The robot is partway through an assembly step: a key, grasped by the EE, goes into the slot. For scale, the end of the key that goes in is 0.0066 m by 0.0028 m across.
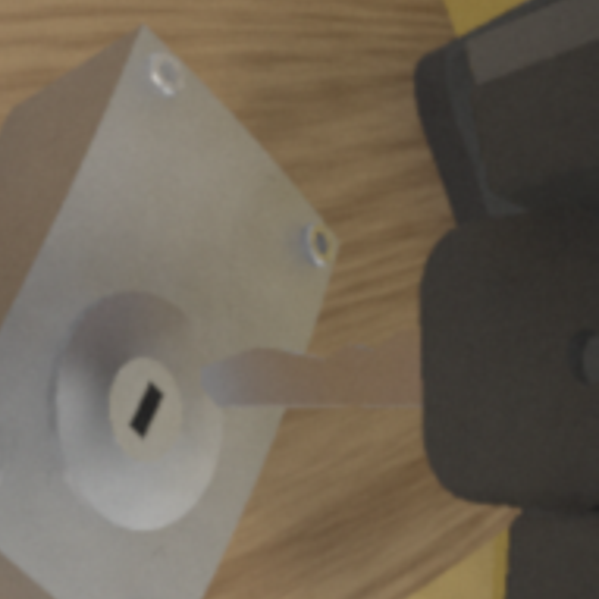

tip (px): x=208, y=377
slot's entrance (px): x=146, y=409
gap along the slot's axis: 11.8 mm
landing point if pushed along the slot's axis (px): x=145, y=384
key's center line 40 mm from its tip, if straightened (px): x=503, y=346

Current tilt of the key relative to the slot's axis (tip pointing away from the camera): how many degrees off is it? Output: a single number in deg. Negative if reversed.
1.0

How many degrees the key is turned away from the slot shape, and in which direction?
34.0° counterclockwise

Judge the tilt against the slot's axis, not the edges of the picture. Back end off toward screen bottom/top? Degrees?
Toward screen bottom, 1.8°
